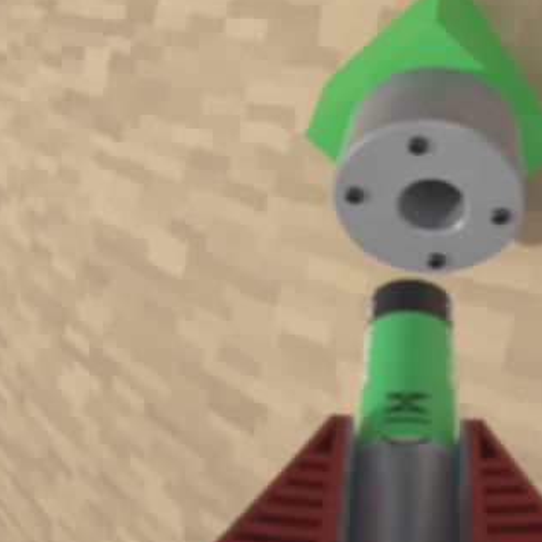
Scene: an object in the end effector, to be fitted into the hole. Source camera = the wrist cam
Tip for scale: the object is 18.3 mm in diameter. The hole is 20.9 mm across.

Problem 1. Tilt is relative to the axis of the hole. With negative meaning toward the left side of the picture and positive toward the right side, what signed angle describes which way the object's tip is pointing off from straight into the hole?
-3.6°
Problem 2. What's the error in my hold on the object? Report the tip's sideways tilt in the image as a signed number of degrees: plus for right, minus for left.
-3.6°
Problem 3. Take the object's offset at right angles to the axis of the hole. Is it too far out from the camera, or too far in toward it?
Too far in toward the camera, 25.3 mm.
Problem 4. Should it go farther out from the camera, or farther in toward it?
Farther out from the camera, 25.3 mm.
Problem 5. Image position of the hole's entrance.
(432, 207)
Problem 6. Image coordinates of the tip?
(410, 305)
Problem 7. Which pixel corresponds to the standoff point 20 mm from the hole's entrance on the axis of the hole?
(428, 249)
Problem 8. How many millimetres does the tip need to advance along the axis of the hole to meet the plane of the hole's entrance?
68.3 mm
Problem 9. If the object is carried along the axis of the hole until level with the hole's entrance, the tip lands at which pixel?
(429, 139)
